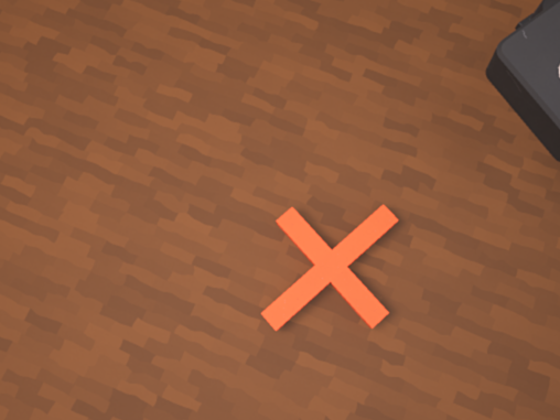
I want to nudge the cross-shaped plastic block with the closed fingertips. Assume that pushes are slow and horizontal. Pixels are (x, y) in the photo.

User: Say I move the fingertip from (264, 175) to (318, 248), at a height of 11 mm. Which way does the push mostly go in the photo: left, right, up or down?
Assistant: down

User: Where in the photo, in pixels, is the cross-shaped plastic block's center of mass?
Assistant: (330, 267)

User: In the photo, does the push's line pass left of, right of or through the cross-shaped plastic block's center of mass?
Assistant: Through it

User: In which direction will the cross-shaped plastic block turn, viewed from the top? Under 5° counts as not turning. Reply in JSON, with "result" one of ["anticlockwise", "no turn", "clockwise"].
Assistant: {"result": "no turn"}
